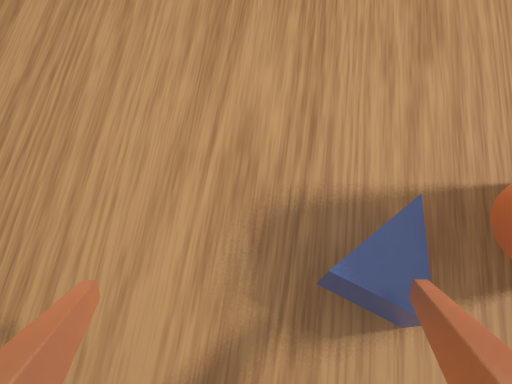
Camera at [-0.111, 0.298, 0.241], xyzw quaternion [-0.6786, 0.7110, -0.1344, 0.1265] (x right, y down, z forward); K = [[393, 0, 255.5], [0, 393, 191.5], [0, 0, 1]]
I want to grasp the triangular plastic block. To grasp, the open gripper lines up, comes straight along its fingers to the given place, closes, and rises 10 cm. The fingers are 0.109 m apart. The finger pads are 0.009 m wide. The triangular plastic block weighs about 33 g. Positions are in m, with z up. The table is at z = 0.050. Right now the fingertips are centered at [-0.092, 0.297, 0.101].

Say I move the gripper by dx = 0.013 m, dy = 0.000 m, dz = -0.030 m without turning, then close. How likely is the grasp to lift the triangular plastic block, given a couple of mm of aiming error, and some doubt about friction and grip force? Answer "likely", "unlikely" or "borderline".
unlikely

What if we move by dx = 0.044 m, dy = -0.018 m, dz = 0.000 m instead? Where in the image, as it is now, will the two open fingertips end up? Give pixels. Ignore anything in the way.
[156, 171] and [434, 171]

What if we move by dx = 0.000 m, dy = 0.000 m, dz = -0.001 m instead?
[100, 289] and [409, 288]

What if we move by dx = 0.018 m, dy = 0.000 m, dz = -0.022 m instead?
[123, 252] and [383, 251]
